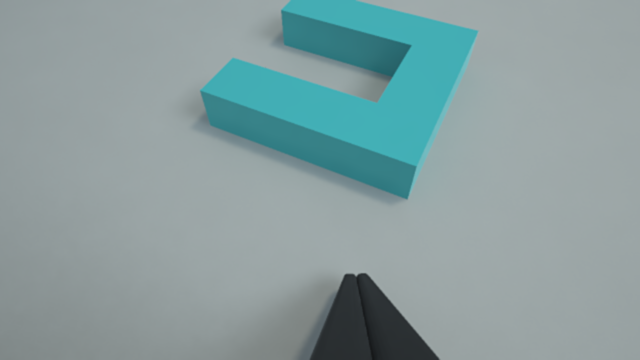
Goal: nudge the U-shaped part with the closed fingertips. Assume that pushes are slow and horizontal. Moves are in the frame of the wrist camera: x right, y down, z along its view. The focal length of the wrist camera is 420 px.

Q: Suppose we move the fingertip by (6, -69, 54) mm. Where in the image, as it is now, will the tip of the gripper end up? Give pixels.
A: (359, 81)

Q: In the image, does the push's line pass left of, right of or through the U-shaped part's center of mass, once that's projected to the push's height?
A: Through it

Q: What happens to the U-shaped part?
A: It slides along with almost no turn.
